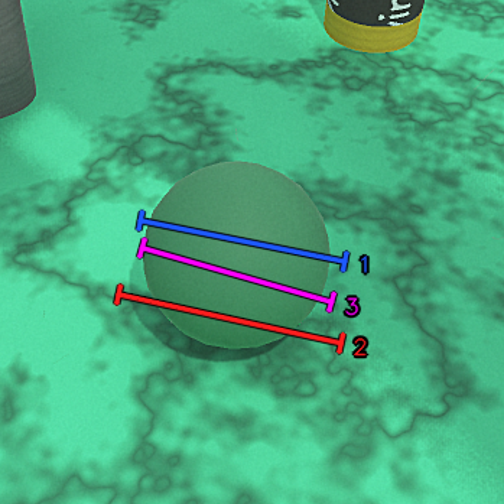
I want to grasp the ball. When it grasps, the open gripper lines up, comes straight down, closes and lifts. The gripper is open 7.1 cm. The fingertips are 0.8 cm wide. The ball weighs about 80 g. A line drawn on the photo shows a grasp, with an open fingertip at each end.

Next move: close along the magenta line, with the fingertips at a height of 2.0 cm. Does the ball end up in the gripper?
Yes
